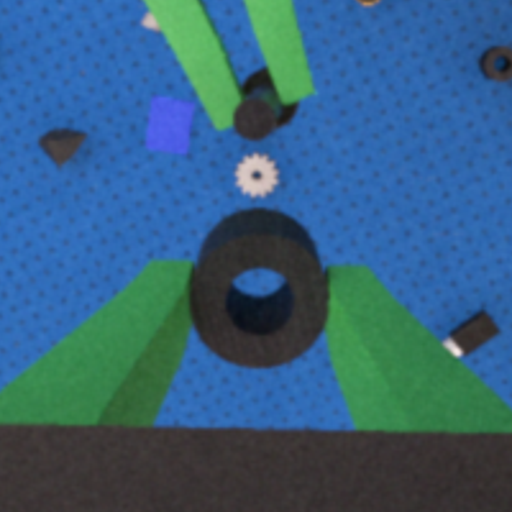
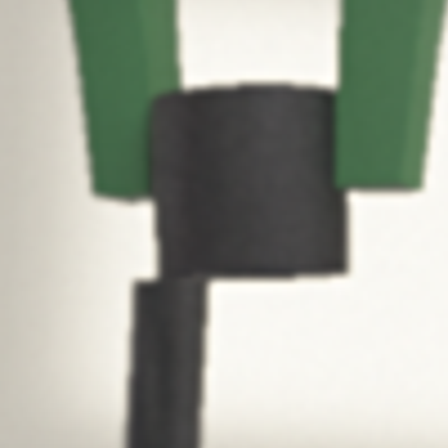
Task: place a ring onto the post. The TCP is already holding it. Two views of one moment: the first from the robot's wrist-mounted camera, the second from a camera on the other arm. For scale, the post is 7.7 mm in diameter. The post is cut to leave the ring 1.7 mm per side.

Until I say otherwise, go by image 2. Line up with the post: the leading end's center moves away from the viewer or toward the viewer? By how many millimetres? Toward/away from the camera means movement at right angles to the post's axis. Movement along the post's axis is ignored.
Toward, 25.7 mm
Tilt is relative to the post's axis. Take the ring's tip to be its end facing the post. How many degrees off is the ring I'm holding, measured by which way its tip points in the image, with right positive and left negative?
5°
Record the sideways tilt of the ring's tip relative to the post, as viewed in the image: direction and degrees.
Right, 5°
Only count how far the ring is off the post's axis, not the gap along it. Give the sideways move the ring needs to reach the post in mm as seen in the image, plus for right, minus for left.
-8.4 mm
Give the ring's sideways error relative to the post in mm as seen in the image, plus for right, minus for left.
+8.4 mm
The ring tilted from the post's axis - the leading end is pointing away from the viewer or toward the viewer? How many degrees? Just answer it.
Toward, 1°
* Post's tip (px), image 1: (253, 119)
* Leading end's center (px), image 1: (258, 266)
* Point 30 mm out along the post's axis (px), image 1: (237, 141)
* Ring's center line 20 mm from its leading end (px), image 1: (260, 302)
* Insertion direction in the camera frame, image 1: [0.02, -0.19, 0.98]
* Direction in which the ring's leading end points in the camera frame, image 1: [-0.06, -0.19, 0.98]
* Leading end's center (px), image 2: (253, 278)
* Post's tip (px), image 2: (171, 279)
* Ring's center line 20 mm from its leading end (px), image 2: (248, 101)
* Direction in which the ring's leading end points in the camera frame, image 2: [0.02, 1.00, 0.06]
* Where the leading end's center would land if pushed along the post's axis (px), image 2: (252, 287)
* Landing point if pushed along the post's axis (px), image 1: (258, 265)
